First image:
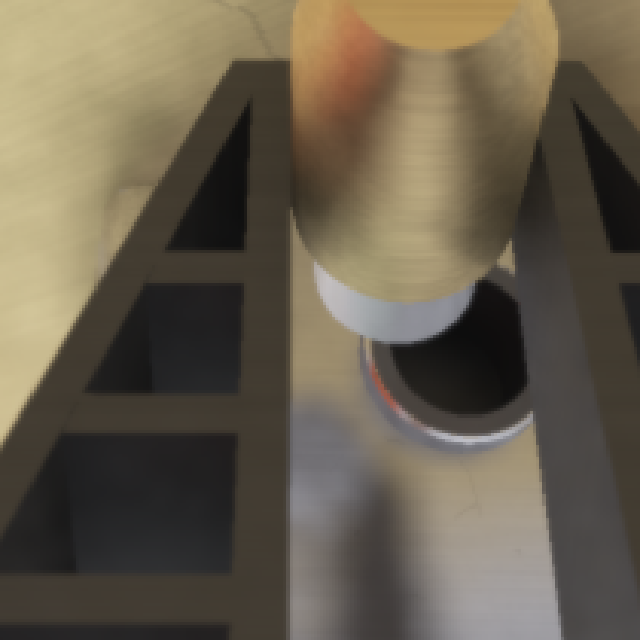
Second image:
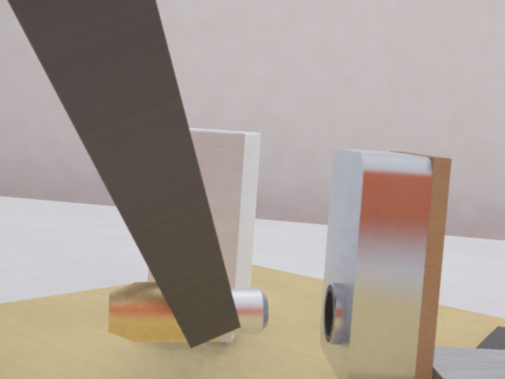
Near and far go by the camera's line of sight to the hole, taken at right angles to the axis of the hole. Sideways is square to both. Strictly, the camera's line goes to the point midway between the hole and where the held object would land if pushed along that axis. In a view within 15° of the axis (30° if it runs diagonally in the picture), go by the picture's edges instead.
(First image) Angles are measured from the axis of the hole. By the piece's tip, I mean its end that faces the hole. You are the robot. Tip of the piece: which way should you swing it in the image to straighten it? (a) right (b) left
b
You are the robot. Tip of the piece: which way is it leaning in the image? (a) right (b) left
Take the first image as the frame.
a
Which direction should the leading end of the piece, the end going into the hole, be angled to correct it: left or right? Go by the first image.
left
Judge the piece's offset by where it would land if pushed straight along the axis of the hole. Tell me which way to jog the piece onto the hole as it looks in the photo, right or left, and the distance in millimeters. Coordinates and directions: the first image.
Right, 8 millimeters
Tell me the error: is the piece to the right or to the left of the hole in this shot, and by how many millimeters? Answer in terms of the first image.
To the left, 8 millimeters
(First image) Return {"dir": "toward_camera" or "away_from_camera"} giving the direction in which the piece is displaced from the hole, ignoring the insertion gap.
{"dir": "toward_camera"}
